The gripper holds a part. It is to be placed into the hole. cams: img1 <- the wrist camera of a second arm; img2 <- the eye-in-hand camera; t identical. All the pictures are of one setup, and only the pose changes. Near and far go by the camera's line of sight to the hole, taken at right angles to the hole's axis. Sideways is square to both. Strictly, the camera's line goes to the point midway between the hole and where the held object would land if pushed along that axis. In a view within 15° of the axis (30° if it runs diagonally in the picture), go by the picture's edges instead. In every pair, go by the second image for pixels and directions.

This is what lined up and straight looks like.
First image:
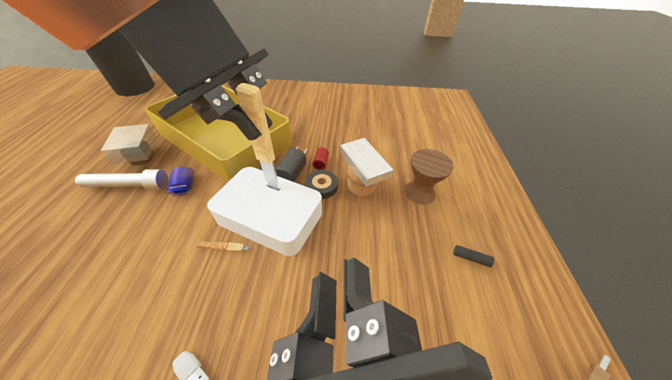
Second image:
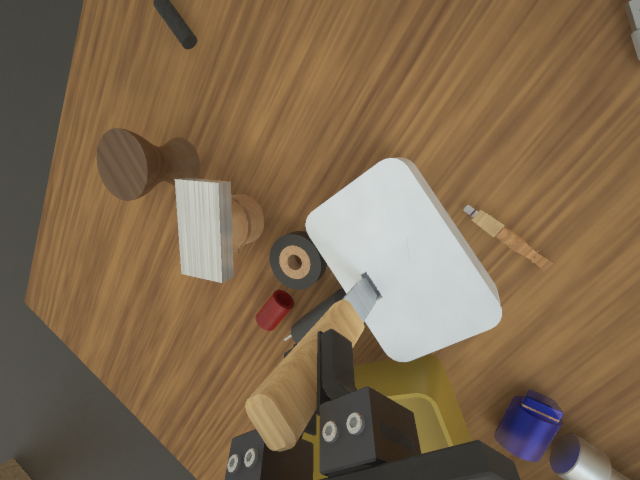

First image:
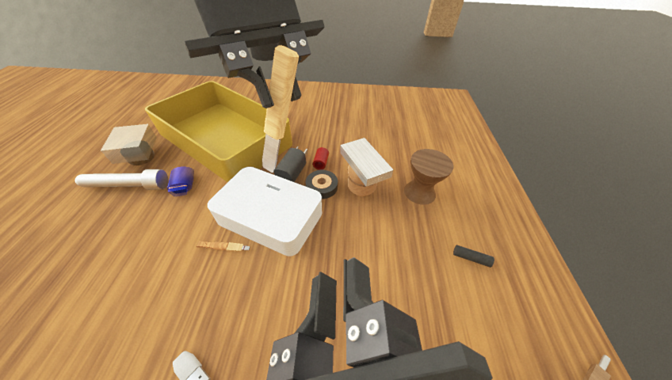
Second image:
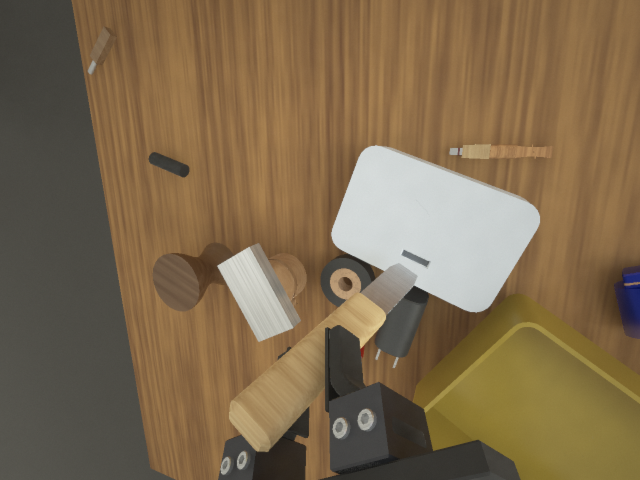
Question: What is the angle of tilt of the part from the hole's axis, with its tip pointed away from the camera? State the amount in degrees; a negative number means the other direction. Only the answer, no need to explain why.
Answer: -16
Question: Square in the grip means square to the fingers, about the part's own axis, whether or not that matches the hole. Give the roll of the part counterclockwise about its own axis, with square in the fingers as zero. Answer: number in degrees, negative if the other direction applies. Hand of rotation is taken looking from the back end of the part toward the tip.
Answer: 28
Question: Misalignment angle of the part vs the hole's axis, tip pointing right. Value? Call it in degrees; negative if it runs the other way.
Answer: 10
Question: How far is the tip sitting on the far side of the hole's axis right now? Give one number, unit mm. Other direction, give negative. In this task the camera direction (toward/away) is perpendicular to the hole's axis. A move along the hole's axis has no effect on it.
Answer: -2
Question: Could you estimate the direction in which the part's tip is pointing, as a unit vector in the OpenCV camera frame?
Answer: [0.61, -0.36, 0.70]
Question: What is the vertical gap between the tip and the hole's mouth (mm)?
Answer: 27 mm
